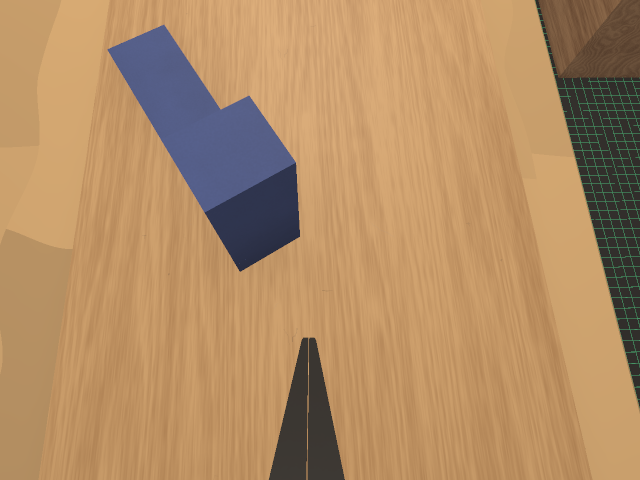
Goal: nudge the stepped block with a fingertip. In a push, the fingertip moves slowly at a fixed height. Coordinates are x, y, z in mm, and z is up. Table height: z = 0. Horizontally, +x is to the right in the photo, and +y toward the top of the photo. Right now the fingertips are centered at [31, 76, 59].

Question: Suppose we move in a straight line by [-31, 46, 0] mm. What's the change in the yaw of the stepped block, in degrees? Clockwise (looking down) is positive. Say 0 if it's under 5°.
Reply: 0

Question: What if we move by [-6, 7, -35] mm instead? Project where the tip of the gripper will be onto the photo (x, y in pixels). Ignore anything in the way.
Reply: [294, 333]

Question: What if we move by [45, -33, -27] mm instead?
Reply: [438, 446]
